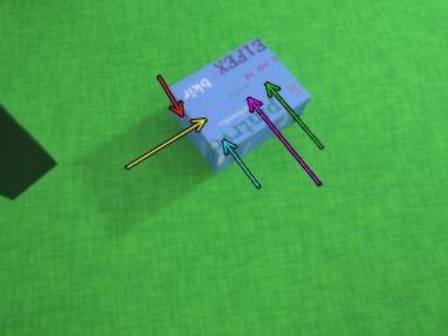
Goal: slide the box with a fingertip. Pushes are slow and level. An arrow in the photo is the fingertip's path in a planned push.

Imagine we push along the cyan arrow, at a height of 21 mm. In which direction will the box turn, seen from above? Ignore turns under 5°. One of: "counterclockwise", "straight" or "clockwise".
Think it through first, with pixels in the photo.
The push goes from (258, 186) to (224, 141).
In the photo, it goes mostly up.
The center of mass is at (236, 105). Projected to the push's height, it's at (237, 100).
The push's line passes left of the center of mass.
Pushing up, left of the center of mass, turns it clockwise.
Answer: clockwise
